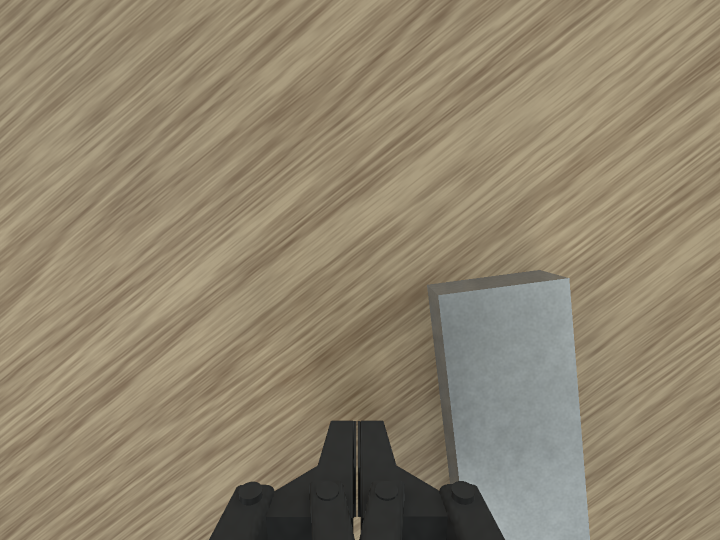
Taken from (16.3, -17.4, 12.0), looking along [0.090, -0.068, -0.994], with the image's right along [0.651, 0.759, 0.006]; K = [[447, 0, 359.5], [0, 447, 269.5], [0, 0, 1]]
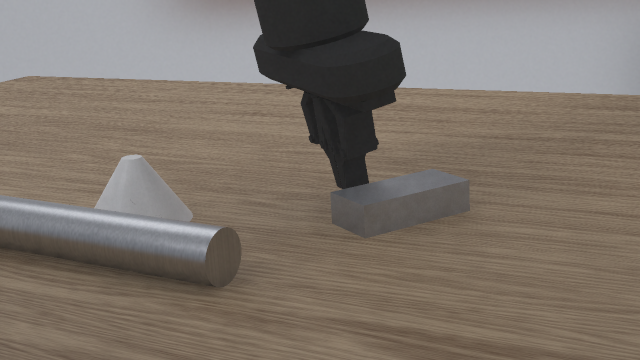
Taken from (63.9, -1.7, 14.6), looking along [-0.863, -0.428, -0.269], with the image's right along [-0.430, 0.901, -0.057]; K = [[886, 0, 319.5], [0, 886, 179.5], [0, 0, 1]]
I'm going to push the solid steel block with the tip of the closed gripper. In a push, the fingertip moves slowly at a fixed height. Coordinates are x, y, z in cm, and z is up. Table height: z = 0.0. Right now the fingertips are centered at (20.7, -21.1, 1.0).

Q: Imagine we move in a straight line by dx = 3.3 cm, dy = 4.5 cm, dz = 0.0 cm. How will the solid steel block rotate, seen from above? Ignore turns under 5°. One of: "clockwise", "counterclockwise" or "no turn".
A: counterclockwise

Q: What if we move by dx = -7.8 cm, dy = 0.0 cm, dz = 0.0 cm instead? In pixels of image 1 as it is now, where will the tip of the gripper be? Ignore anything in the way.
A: (147, 212)

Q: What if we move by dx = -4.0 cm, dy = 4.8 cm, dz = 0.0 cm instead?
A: (398, 201)
